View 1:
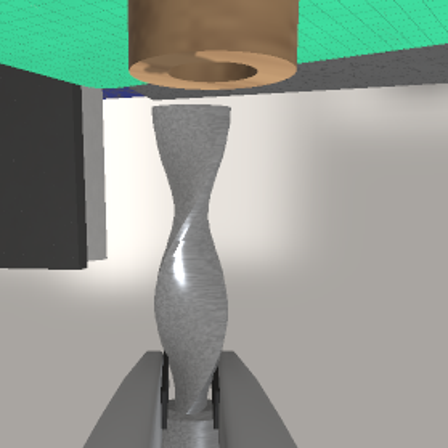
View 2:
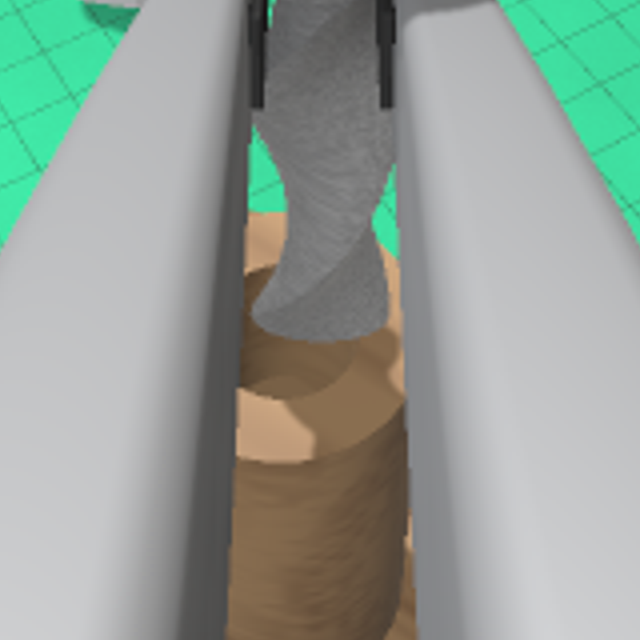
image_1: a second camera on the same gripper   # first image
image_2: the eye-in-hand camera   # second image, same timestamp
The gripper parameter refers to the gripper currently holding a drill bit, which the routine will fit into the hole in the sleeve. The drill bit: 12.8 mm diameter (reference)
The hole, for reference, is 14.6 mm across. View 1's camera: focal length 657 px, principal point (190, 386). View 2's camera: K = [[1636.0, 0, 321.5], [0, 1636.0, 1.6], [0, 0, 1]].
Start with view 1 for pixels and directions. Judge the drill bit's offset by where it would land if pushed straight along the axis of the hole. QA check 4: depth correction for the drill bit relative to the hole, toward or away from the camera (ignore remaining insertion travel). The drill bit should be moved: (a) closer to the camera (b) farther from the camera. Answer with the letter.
b

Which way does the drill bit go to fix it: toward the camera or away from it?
Away from the camera, 1.6 mm.

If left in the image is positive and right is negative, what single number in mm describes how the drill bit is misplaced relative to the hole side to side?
+3.4 mm
